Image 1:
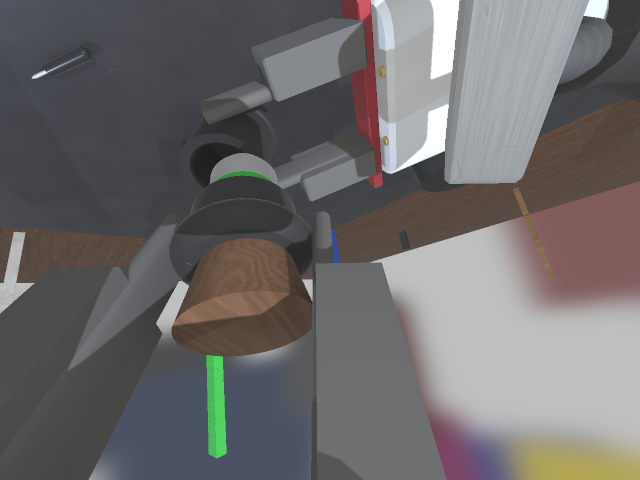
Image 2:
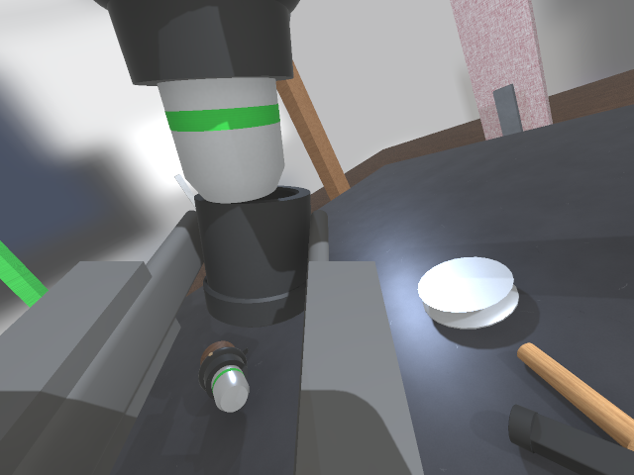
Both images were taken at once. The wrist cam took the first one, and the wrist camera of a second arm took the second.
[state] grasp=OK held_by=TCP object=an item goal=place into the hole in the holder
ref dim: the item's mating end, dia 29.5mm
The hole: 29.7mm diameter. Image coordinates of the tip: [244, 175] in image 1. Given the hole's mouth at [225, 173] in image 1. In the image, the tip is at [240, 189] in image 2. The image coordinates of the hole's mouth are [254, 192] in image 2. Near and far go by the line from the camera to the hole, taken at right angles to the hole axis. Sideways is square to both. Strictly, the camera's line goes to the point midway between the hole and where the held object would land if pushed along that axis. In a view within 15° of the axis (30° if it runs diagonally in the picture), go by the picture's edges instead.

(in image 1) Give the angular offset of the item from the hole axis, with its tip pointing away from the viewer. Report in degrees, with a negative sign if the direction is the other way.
5
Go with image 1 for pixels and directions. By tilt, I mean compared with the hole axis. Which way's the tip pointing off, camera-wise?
Away from the camera.
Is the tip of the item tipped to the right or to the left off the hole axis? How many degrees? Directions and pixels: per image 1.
9 degrees left
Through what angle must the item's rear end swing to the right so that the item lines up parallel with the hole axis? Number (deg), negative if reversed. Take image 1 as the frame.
-9
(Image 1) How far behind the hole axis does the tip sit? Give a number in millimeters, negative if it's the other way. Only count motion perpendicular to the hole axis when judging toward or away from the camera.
-5.0
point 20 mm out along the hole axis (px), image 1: [214, 200]
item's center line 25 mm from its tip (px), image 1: [245, 210]
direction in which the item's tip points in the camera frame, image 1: [-0.21, -0.72, 0.66]
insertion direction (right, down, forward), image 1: [-0.02, -0.74, 0.67]
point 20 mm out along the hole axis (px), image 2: [249, 132]
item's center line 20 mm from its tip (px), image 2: [227, 121]
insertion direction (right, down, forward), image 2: [0.01, 0.95, 0.31]
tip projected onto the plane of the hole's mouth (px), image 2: [241, 197]
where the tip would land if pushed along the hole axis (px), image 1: [245, 172]
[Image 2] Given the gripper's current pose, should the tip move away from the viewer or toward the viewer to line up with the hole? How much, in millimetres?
8.9 mm away
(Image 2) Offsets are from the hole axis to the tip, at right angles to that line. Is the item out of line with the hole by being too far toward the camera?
Yes
